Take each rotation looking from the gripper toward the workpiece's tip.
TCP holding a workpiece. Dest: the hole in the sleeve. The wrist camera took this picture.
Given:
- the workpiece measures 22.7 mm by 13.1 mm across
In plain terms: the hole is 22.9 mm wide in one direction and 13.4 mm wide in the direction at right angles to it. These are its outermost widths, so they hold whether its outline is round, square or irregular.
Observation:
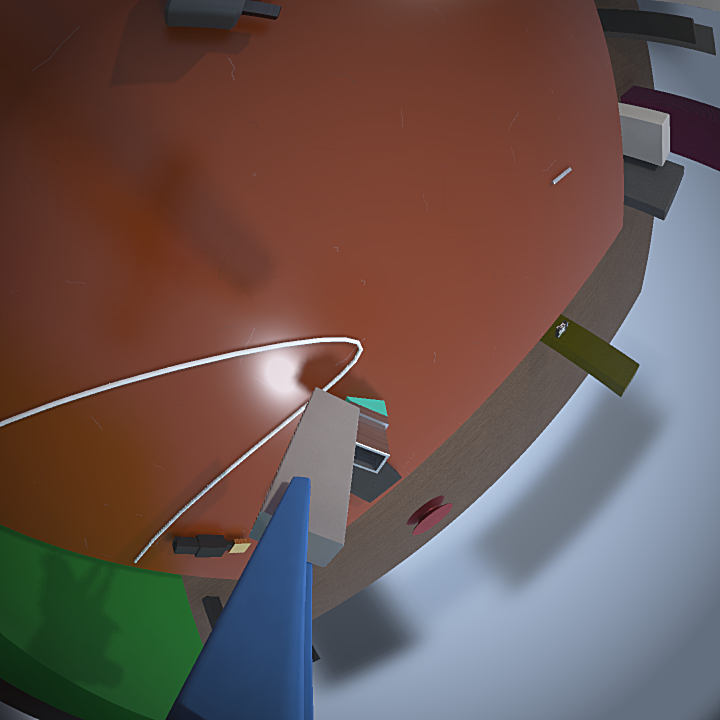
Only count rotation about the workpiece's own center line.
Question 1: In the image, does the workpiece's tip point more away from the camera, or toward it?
away
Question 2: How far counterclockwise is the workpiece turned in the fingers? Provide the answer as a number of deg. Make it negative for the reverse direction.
-24
